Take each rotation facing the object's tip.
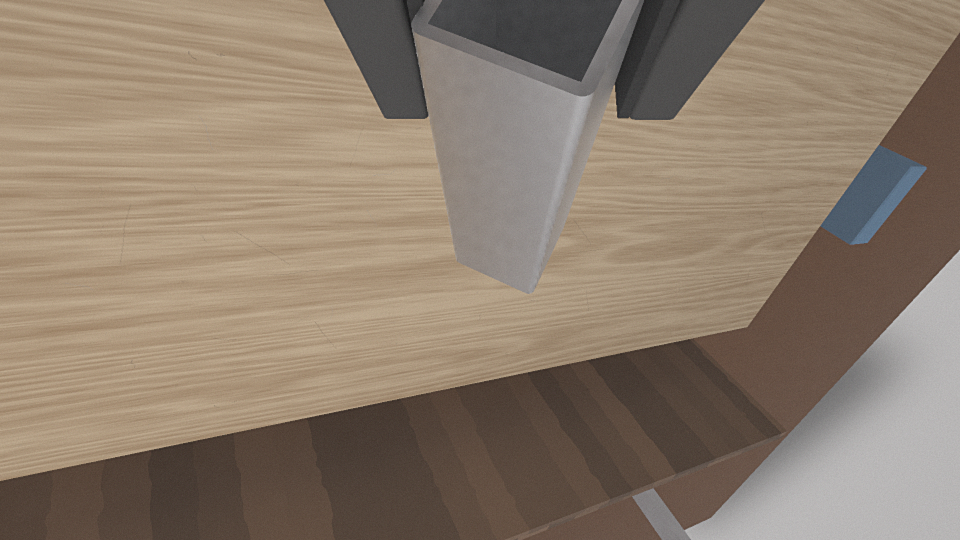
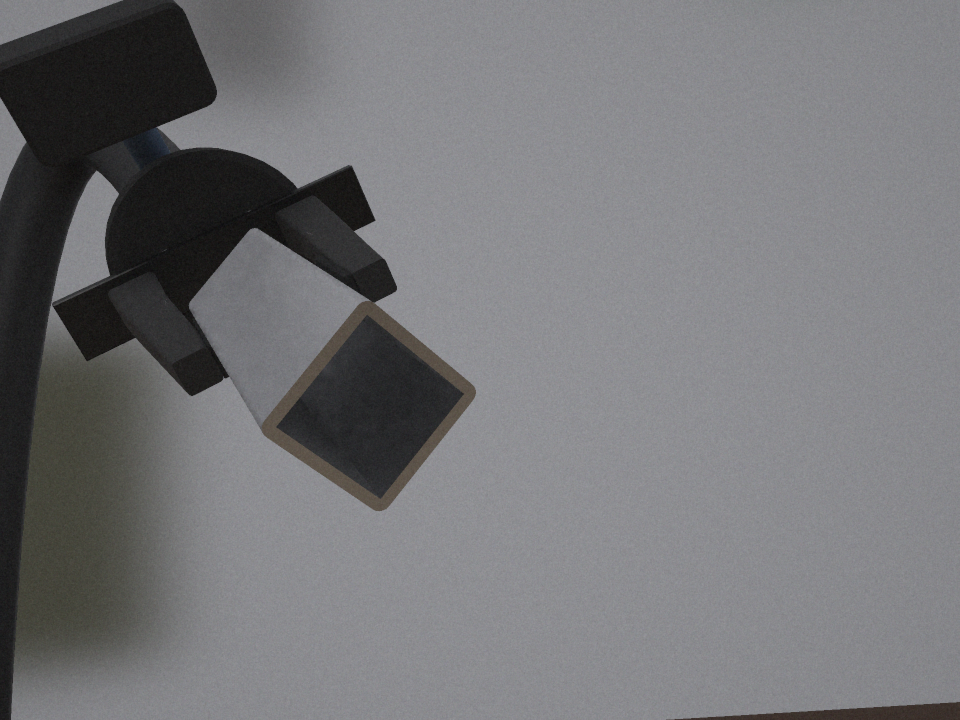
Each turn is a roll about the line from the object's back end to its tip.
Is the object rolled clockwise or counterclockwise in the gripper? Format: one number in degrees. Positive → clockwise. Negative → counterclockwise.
-24.9
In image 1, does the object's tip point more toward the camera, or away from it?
Away
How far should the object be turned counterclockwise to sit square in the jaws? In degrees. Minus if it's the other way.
-24.9
